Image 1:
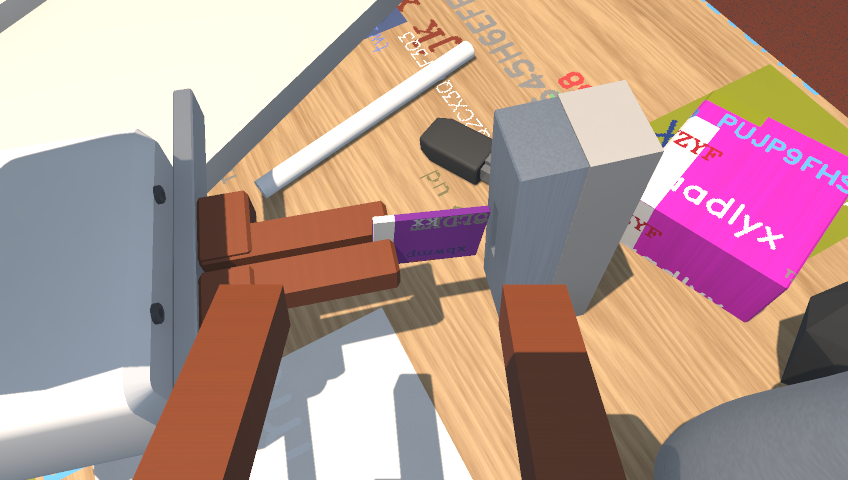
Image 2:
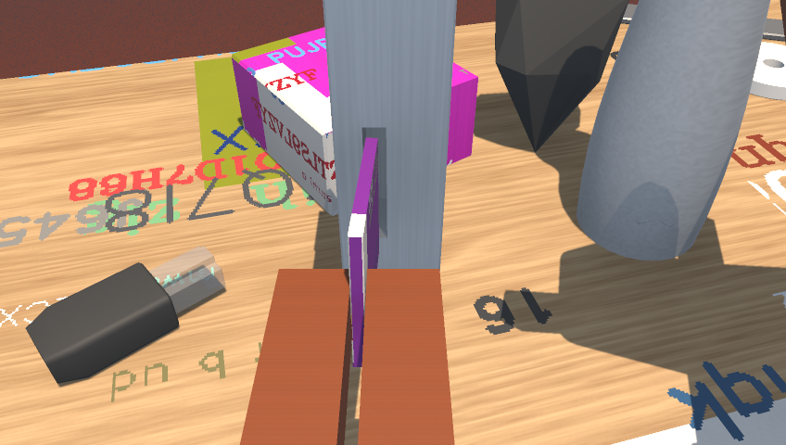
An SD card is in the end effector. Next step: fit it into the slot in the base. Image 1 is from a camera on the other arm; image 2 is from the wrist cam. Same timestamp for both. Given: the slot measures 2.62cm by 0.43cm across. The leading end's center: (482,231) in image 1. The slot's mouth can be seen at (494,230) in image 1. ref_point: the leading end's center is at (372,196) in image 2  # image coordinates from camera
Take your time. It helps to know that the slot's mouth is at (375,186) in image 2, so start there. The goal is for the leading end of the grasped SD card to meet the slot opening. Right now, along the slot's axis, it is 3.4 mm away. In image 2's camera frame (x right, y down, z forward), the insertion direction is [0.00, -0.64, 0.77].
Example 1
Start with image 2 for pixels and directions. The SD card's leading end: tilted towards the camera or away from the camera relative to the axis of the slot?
away

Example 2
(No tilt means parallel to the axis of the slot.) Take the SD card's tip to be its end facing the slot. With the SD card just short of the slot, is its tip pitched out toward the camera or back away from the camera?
Back away from the camera

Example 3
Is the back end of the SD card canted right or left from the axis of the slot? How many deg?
2.8° left
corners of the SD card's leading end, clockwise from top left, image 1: (489,205), (491,211), (476,255), (474,249)
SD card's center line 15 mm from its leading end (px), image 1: (431,237)
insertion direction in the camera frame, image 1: [0.97, -0.22, 0.05]
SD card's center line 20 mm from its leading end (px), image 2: (364,258)
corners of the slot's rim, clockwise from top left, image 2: (361,127), (386,127), (387,237), (366,237)
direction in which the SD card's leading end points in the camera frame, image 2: [0.04, -0.52, 0.85]
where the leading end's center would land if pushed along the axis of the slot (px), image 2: (373,185)
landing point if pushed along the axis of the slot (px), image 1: (493,229)

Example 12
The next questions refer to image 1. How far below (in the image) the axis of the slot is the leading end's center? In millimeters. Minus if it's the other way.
-0.4
